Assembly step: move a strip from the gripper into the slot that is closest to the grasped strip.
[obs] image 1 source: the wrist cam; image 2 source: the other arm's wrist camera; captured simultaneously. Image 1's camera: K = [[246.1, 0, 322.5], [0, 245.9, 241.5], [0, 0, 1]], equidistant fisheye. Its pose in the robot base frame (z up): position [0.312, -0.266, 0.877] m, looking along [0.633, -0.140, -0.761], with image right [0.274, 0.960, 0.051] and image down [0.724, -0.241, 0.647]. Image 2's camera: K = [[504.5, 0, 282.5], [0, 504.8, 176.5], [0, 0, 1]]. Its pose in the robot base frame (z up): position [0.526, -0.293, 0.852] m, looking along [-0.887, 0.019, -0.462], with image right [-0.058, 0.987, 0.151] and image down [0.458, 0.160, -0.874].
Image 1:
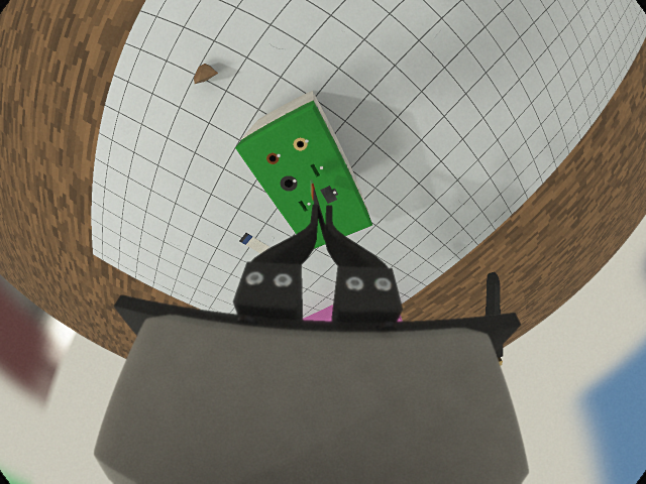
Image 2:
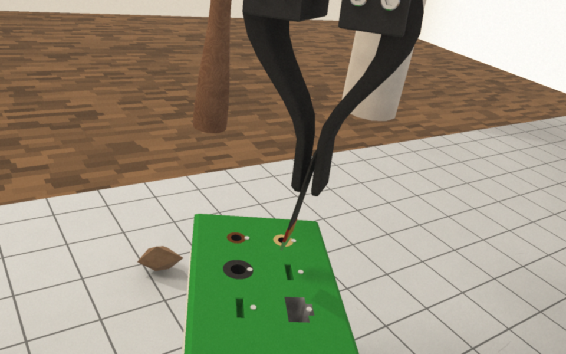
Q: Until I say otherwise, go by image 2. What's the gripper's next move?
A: Tilt the strip's rear end 6° to the left and 8° away from the viewer, pivoting on its tip. Twist it 28° anticlockwise, as seen from its rear end. Shift the strip 3.5 mm to the right and 2.6 mm away from the viewer. Then slide it straight in.
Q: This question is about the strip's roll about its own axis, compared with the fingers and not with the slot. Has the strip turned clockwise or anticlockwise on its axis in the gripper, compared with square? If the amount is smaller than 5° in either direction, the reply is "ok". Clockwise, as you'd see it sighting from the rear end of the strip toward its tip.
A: ok
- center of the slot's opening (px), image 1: [315, 170]
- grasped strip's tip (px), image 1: [311, 185]
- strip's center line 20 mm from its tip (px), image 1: [317, 205]
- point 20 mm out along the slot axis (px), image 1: [316, 184]
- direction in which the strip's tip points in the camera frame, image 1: [-0.19, -0.71, 0.67]
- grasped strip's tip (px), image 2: [285, 244]
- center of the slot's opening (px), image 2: [289, 271]
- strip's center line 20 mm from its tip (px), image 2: [299, 202]
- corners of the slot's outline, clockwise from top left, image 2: [284, 264], [291, 264], [294, 279], [287, 279]
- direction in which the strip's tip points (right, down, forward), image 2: [-0.24, 0.78, 0.58]
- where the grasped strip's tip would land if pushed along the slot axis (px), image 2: [279, 274]
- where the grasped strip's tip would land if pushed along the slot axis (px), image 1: [310, 175]
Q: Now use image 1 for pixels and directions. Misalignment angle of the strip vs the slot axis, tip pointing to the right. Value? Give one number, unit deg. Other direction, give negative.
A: -8
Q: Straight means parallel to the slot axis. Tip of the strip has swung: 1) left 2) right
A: 1
